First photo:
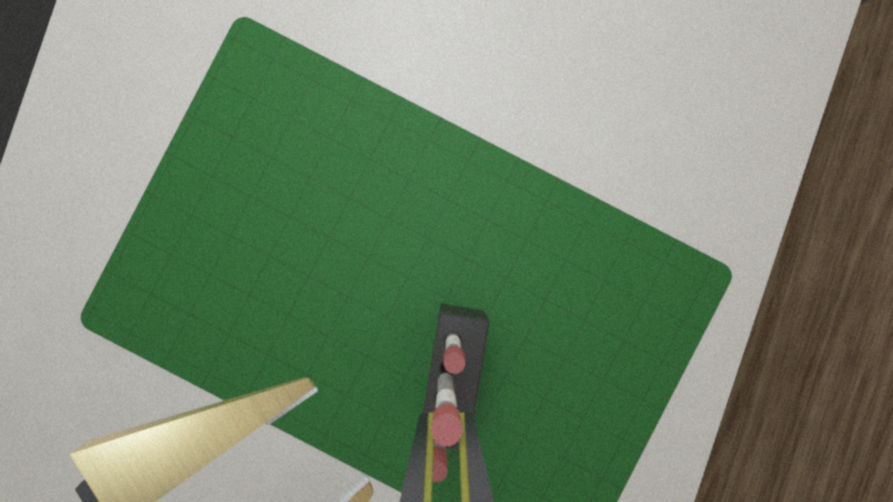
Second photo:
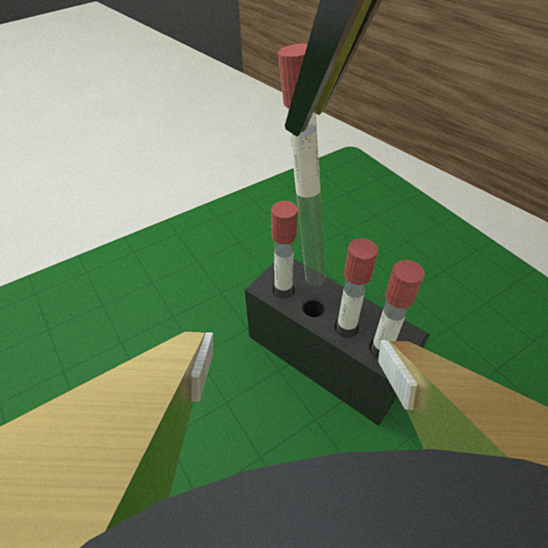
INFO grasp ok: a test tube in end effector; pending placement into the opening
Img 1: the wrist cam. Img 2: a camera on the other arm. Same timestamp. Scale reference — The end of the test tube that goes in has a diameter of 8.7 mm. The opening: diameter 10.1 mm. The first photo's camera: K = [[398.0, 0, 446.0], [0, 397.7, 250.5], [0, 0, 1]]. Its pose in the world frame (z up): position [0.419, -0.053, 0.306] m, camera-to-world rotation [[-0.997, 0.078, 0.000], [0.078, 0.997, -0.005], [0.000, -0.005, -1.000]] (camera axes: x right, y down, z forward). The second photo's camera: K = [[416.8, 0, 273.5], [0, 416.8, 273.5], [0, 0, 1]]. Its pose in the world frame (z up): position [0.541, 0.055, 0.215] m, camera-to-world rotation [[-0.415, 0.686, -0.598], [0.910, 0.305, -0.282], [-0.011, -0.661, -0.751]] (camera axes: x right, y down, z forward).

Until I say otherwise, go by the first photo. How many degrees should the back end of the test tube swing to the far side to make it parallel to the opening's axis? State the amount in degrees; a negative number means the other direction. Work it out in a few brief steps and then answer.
If it were straight, the test tube would be seen about 18° from end-on
It's seen about 10° from end-on
Its back end leans 18 - 10 = 8° to the near side, so its tip points to the far side
Answer: 8

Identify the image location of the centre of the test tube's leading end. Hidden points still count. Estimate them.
(445, 380)

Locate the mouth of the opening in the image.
(448, 369)

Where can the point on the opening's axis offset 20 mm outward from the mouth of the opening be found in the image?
(448, 379)

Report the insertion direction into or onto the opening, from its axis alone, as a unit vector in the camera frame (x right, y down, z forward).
[0.00, 0.00, 1.00]

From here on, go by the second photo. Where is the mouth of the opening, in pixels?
(313, 307)

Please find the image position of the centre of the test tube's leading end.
(315, 279)

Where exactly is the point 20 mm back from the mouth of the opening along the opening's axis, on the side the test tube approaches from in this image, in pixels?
(316, 280)

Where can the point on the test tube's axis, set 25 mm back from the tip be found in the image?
(311, 235)

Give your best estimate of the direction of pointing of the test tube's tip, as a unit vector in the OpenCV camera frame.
[0.13, 0.71, 0.69]

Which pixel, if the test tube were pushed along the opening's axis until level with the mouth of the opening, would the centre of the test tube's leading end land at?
(312, 310)

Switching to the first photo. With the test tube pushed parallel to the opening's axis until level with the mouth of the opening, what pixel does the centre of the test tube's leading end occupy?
(445, 369)
